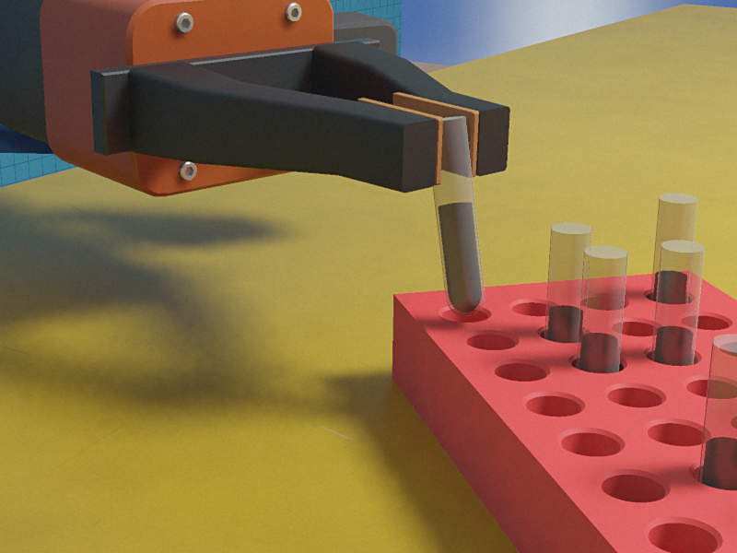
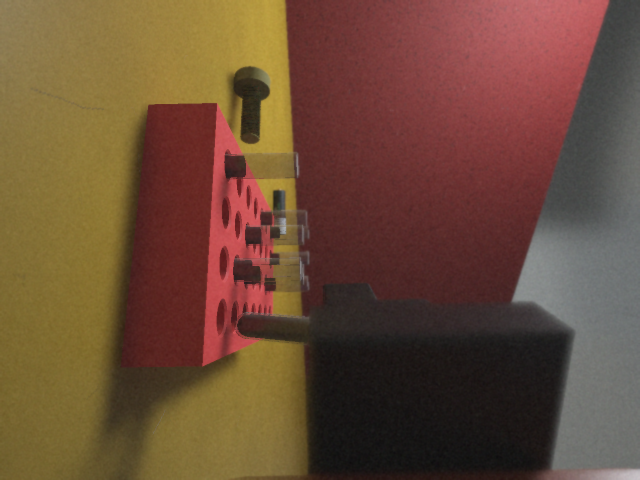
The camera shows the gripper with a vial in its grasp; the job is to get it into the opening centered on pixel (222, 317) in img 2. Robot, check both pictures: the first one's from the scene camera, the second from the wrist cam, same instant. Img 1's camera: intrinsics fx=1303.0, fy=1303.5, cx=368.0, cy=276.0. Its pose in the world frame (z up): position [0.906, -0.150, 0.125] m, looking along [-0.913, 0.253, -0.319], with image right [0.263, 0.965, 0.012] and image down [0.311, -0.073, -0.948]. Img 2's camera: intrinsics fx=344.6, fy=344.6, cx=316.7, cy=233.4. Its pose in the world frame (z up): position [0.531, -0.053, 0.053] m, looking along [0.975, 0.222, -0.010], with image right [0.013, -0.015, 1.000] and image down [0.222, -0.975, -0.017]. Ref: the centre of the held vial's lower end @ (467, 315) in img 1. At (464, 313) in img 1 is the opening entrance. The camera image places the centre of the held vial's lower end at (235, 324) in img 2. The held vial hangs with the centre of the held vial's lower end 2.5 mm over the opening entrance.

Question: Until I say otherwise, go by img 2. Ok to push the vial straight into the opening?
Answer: No. Tilt the vial's tail end 5.5 degrees up in the image and 10.1 degrees away from the camera, pivoting on its tip. Shift the vial 2.1 mm up in the image and 7.9 mm toward the camera. Then push it straight in.
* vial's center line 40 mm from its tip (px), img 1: (447, 135)
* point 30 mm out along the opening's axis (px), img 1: (469, 185)
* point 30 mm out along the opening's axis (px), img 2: (316, 316)
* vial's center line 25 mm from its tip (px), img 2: (307, 330)
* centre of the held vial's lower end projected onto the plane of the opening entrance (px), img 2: (228, 324)
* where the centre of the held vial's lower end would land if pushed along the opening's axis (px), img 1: (467, 326)
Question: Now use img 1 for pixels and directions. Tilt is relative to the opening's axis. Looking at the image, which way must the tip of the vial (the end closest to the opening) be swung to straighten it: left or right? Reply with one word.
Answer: left
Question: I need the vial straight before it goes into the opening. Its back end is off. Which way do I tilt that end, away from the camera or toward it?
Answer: Toward the camera.
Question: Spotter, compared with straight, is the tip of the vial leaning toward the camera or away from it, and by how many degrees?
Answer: Toward the camera, 7.7°
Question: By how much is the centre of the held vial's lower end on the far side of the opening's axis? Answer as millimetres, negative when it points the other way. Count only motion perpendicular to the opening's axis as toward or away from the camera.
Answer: -8.2
